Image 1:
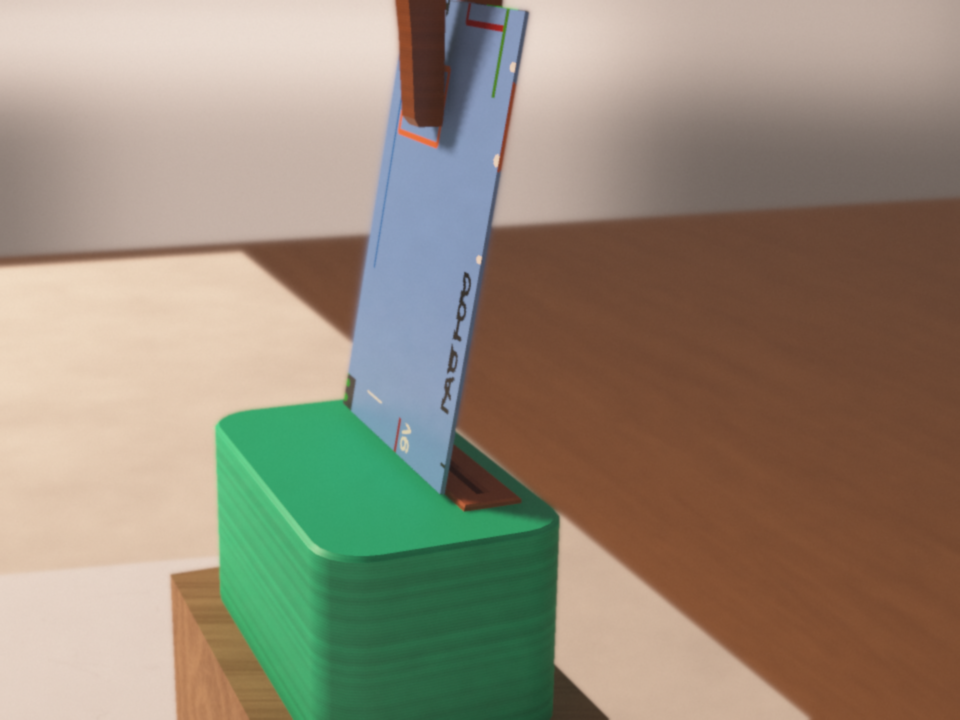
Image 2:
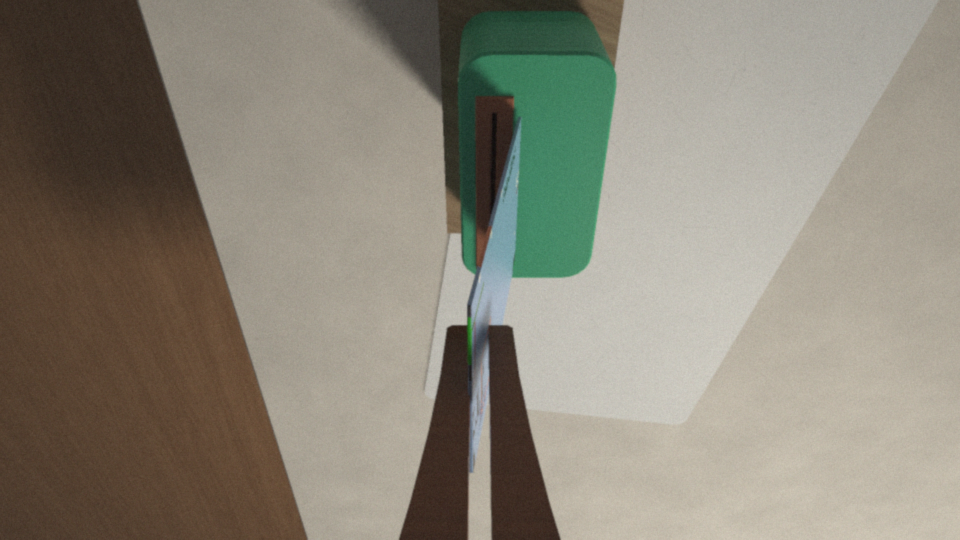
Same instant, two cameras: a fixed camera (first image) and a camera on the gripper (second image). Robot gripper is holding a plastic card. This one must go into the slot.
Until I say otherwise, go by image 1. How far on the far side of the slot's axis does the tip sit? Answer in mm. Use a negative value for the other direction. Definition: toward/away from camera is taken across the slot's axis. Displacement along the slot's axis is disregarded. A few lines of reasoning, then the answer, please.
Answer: Image 1: tip at x=389, y=445, slot at x=426, y=444
Image 2: tip at x=516, y=194, slot at x=493, y=192
Let g be the gap along the axis, d the offset away from image 1's camera, and s the offset to the right in image 1
s ≈ -7.2 mm
In image 1 it looks -0.3 mm out along the axis: 0.94 g + 0.34 d = -0.3
In image 2 it looks 1.0 mm out along the axis: 0.52 g + 0.78 d - 0.34 s = 1.0
Solving: g = 0.5 mm, d = -2.2 mm
=> -2.2
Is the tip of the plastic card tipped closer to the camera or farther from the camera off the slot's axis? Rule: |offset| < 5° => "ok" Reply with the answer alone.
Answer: ok
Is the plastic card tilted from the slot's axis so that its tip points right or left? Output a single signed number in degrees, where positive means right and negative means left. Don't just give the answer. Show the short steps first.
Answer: Tip at x=389, y=445
50 mm back along its center line: x=431, y=194
If it were straight, that would be at x=389, y=193
The difference has a component of 41.3 px right
At about 5.34 px/mm, that's 41.3 / 5.34 = 7.7 mm
Its tail end leans asin(7.7 / 50) = 9° that way, so its tip points left
=> -9
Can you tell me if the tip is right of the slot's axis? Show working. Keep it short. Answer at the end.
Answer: Tip at x=389, y=445, slot at x=426, y=444
Gap along the axis ≈ 0.5 mm
Pushed straight in, it lands at x=389, y=448
Its miss has a component of 36.7 px left
Scale that way ≈ 5.08 px/mm
Offset = 36.7 / 5.08 = 7.2 mm
=> No
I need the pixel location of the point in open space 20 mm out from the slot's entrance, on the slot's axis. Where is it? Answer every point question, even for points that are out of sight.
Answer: x=426, y=347
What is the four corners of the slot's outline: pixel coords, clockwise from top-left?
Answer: x=376, y=405, x=383, y=404, x=484, y=489, x=476, y=491
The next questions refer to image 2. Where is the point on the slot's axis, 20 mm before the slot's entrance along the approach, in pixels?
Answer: x=494, y=227
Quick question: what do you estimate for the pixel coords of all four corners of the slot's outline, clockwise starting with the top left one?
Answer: x=492, y=115, x=497, y=115, x=494, y=257, x=489, y=257
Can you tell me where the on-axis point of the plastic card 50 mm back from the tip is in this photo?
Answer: x=494, y=293
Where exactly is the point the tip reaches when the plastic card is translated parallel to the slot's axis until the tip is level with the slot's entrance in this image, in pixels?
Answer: x=516, y=193
